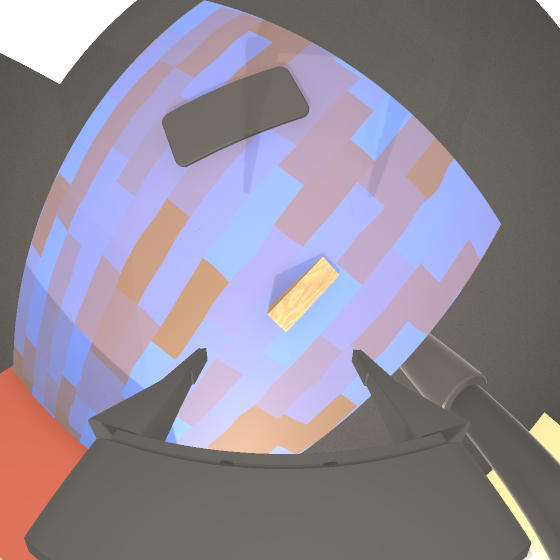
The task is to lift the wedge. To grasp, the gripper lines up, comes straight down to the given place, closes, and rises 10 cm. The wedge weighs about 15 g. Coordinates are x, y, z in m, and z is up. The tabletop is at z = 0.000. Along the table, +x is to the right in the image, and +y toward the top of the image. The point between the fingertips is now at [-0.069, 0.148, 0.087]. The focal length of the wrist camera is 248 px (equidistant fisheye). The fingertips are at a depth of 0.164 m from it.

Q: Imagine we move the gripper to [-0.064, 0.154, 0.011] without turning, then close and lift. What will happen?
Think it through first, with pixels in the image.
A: Open fingertips: [232, 311] and [336, 312]
Their height above the table: 0.011 m
Way in: clear.
The fingers overlap it by 0.013 m from their tips.
Width at the pads: 0.036 m
Once gripped, the pads press on it about 15° from head-on.
Weight: about 15 g
Center of mass: [297, 299], 0.018 m horizontally from the middle of where it's gripped
The pads can hold that.
Answer: It's held firmly, and lifts cleanly.

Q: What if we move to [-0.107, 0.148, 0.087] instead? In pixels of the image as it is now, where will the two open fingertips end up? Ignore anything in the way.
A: [159, 350] and [297, 357]

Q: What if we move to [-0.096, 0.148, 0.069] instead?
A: [181, 341] and [311, 345]

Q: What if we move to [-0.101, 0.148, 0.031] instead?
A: [190, 323] and [300, 326]

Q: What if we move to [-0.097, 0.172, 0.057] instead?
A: [182, 308] and [309, 311]

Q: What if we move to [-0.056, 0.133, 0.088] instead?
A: [226, 373] and [366, 372]

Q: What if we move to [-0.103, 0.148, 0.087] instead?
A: [164, 350] and [304, 357]

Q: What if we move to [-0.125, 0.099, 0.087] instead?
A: [152, 398] and [272, 410]

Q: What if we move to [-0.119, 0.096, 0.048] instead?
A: [175, 378] and [281, 386]
